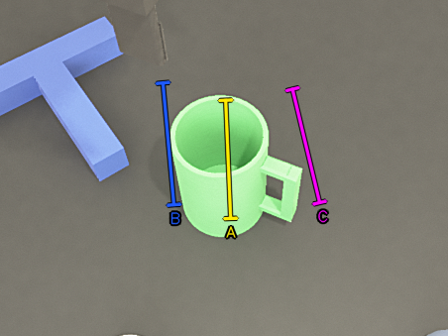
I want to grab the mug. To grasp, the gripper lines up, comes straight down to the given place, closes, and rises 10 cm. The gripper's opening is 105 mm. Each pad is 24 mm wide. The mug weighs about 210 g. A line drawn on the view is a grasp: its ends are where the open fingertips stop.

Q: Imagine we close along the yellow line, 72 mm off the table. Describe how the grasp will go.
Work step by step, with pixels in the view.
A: Open fingertips: (225, 100) and (230, 218)
Way in: clear.
The fingers overlap it by 28 mm from their tips.
Width at the pads: 70 mm
Once gripped, the pads press on it head-on.
Weight: about 210 g
Center of mass: (229, 176), 3 mm horizontally from the middle of where it's gripped
The pads can hold that.
Answer: It's held firmly, and lifts cleanly.
